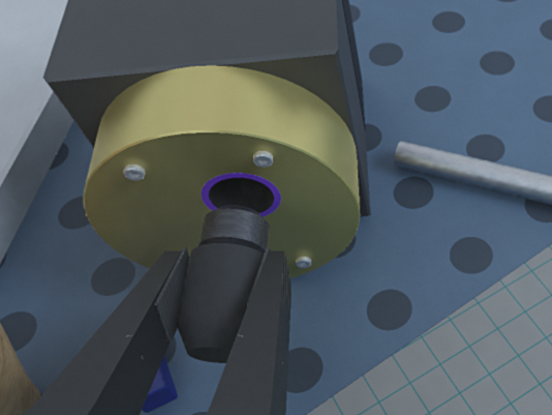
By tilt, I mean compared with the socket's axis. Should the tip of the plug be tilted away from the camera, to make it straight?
Yes
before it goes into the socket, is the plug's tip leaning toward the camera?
yes
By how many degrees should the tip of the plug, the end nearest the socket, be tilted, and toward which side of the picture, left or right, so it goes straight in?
4° to the left
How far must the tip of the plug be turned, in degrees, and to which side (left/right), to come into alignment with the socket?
4 degrees, left
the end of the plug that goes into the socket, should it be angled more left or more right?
left
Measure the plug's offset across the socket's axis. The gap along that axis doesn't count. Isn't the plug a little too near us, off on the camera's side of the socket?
Yes
